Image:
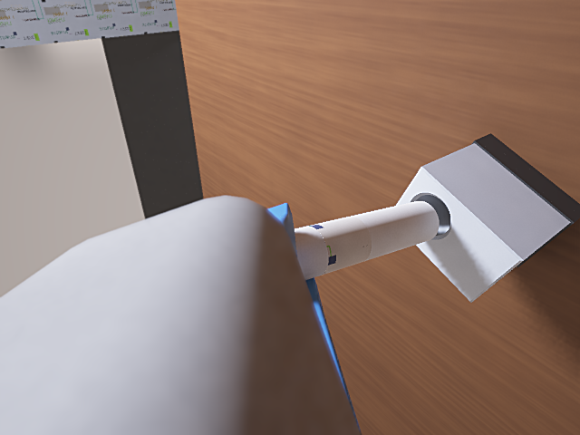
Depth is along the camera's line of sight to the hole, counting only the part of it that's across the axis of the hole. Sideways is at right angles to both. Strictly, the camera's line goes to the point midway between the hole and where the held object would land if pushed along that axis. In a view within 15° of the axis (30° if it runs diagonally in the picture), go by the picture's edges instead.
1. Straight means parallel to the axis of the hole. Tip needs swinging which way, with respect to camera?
Toward the camera.

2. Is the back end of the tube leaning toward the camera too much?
Yes

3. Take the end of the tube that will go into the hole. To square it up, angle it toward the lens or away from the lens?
Toward the lens

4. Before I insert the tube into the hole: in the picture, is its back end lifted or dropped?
Lifted

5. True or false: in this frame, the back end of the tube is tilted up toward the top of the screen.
True

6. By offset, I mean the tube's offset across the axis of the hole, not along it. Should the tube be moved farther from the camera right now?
No

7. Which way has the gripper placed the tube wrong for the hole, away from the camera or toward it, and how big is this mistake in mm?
Away from the camera, 1.9 mm.

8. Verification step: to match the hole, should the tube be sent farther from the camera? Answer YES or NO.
NO
